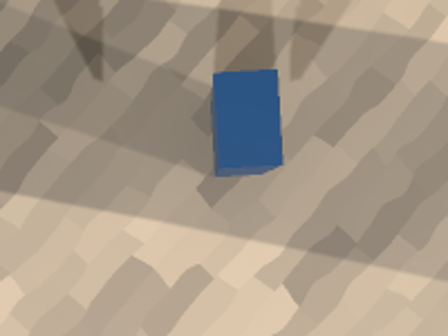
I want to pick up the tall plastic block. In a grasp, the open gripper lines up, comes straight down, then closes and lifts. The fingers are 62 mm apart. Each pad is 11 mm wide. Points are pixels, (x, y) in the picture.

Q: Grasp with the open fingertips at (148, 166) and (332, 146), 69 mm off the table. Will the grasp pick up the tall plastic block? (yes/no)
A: yes
